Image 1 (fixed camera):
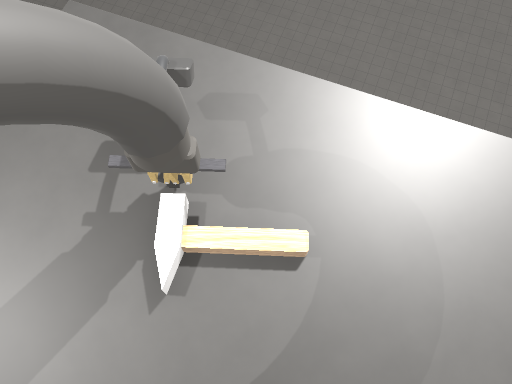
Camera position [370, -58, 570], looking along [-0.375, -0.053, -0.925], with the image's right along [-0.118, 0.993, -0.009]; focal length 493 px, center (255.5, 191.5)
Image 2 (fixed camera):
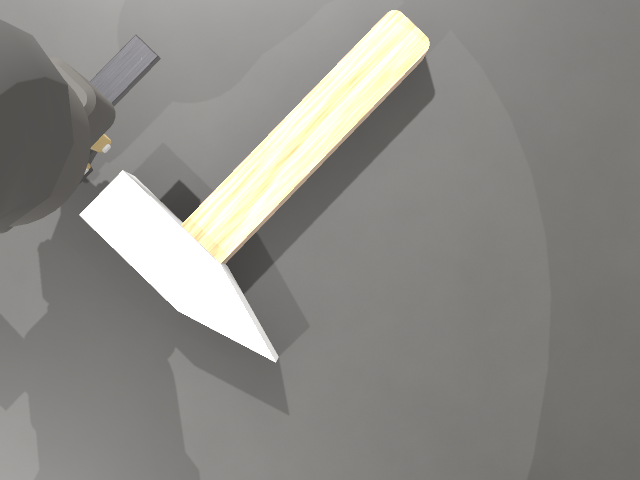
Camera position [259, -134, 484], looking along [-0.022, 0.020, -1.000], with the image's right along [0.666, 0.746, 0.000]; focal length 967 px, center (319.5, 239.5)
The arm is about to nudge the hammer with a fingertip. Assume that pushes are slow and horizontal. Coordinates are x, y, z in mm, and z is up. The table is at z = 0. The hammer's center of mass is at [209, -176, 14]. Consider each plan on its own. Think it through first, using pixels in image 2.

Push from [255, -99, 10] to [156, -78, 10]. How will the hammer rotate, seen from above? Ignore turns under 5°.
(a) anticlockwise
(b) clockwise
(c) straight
Center of mass: [186, 251]
Path: [367, 216] to [265, 39]
Looking along the push, its line passes 85 mm right of the center of mass.
Pushing on the right turns it counterclockwise.
Answer: a

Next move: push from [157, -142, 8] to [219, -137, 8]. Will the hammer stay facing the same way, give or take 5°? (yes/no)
Center of mass: [186, 251]
Path: [170, 125] to [261, 213]
Looking along the push, its line passes 38 mm left of the center of mass.
Pushing on the left turns it clockwise.
Answer: no

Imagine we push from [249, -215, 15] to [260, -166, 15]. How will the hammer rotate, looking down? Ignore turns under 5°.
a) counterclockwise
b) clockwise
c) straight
Center of mass: [186, 251]
Path: [180, 367] to [271, 315]
Looking along the push, its line passes 48 mm right of the center of mass.
Pushing on the right turns it counterclockwise.
Answer: a
